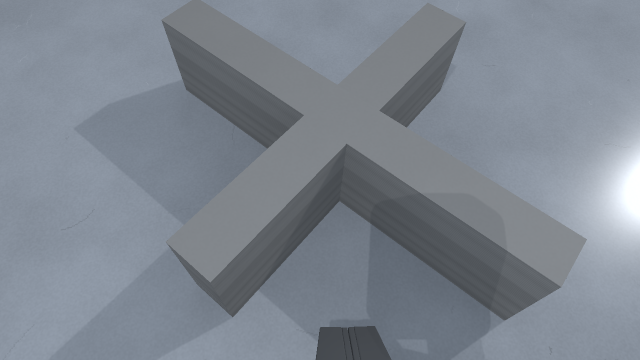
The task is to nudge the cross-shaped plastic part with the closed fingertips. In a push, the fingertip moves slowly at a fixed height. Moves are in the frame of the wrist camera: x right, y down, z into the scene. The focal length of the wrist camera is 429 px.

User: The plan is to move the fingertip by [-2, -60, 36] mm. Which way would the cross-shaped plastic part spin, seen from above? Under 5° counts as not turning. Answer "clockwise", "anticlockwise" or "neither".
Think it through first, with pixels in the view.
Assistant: The push goes from [347, 350] to [336, 134].
In the view, it goes mostly up.
The center of mass is at [338, 146]. Projected to the push's height, it's at [337, 159].
The push's line passes through the center of mass.
Pushing up, through the center of mass, slides it with almost no turn.
Answer: neither
